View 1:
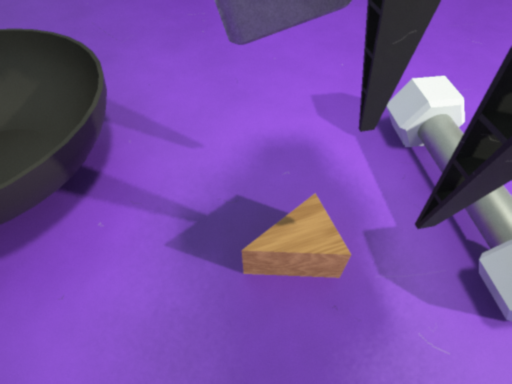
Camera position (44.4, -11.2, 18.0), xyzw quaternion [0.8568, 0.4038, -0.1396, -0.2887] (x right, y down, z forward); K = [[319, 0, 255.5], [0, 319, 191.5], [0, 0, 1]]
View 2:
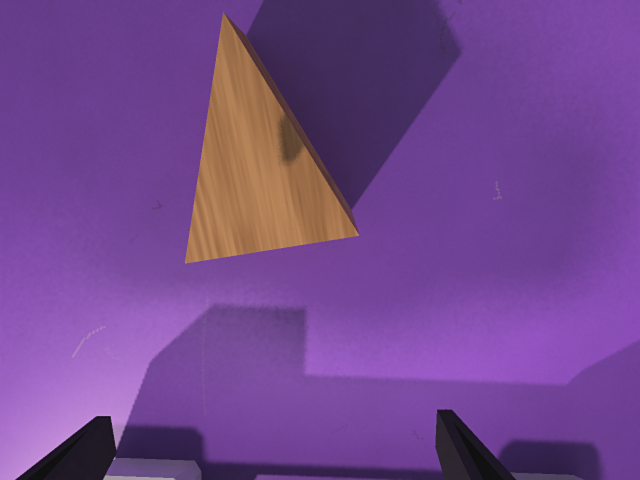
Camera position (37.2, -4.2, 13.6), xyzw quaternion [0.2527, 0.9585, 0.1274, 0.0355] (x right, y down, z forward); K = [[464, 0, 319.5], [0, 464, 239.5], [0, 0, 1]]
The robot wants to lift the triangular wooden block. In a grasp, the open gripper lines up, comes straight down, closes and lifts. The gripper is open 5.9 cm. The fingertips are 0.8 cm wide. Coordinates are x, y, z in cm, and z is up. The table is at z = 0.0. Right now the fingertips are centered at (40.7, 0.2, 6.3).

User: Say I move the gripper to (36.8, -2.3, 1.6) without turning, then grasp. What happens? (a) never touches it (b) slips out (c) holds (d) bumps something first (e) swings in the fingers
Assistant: d
